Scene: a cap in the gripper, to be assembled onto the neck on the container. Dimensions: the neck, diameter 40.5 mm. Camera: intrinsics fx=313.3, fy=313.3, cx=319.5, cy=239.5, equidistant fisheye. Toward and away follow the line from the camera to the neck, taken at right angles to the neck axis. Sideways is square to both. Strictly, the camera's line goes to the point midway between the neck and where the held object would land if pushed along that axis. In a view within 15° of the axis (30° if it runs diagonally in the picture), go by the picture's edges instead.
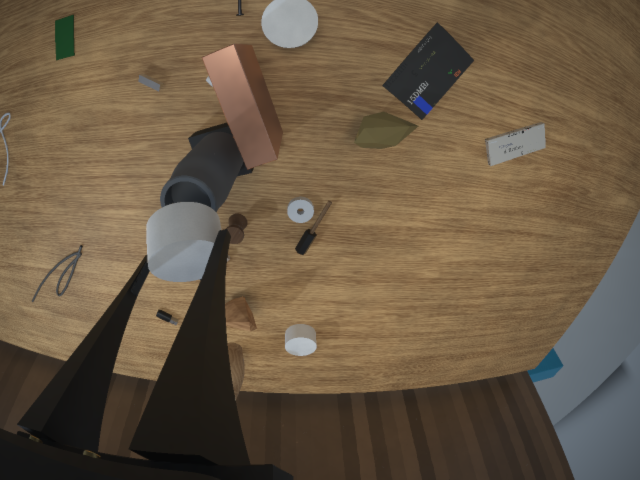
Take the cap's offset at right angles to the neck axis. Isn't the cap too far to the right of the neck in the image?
Yes

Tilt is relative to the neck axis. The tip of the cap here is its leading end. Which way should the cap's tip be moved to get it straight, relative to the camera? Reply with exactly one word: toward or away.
away

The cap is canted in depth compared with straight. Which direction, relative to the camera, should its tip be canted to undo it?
Away from the camera

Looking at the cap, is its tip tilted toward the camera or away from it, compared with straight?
toward

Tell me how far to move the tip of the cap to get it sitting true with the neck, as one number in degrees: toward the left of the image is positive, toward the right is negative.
-29°

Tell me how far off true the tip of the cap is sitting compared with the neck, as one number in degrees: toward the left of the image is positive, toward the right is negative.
29°

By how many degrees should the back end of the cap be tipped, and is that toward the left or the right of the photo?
29°, toward the left.
